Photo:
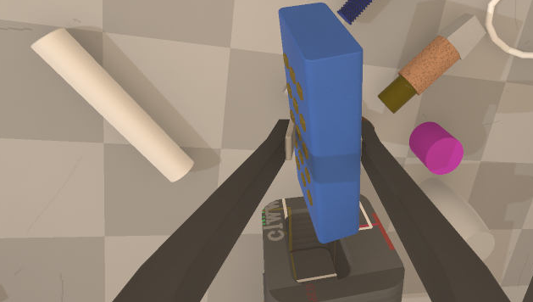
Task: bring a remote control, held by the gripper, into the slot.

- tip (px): (326,201)
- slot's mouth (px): (314,240)
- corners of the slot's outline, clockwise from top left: (283,212), (329,207), (353,273), (296,283)
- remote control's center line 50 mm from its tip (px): (321,107)
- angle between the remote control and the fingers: 74°
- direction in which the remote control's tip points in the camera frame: [0.01, 0.81, 0.59]
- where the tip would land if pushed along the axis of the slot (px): (325,231)
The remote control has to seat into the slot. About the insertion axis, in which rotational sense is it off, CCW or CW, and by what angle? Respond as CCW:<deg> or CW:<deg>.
CCW:5
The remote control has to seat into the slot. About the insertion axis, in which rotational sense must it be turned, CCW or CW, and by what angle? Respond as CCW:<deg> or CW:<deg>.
CW:5
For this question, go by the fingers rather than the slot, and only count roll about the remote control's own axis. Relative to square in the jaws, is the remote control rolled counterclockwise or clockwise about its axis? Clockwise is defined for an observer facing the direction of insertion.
counterclockwise
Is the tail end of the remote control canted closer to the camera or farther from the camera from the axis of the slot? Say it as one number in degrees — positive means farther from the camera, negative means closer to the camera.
-16
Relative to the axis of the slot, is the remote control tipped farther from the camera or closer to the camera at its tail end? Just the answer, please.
closer
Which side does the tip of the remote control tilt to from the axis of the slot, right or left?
right
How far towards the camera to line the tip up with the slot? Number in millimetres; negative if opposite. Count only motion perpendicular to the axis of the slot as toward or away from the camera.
+5
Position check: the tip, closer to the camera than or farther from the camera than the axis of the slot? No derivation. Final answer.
farther
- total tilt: 17°
